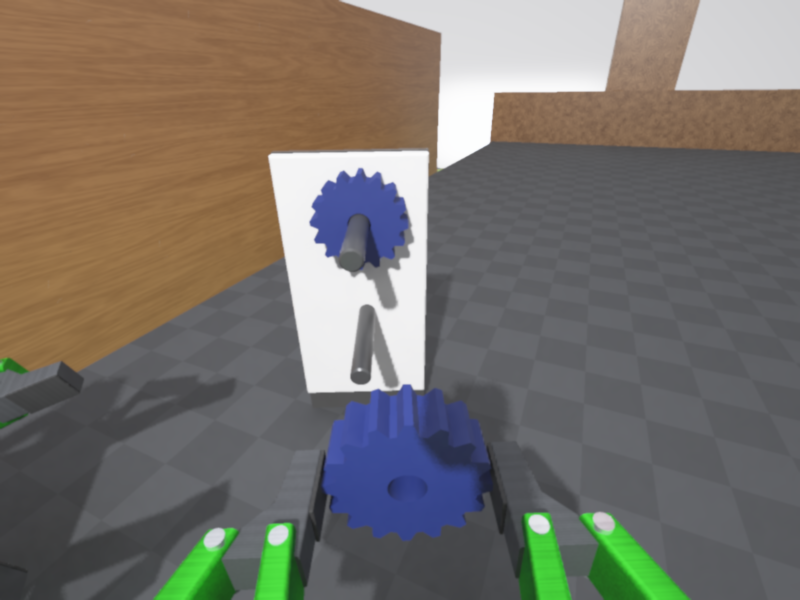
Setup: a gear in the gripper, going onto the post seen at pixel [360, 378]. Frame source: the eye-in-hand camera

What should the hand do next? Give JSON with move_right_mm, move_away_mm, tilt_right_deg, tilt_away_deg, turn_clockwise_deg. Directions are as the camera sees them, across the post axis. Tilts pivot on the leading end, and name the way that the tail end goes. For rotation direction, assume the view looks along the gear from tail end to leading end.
{"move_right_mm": -18.0, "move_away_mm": 18.5, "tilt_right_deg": 1, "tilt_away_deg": 1, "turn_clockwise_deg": 0}
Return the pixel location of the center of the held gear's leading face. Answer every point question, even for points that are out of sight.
[405, 444]
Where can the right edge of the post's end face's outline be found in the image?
[369, 378]
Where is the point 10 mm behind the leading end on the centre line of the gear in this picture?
[406, 470]
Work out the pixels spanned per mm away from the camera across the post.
1.7
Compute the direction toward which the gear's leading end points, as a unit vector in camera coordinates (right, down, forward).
[-0.01, -0.46, 0.89]
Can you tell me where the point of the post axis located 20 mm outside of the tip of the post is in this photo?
[357, 409]
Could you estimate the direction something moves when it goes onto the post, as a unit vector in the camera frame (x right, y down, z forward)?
[-0.02, -0.48, 0.88]
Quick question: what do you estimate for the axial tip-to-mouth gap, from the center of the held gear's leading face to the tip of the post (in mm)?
54
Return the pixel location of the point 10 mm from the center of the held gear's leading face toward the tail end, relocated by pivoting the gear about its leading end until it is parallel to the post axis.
[407, 470]
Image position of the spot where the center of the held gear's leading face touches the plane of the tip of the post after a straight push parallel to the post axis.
[401, 346]
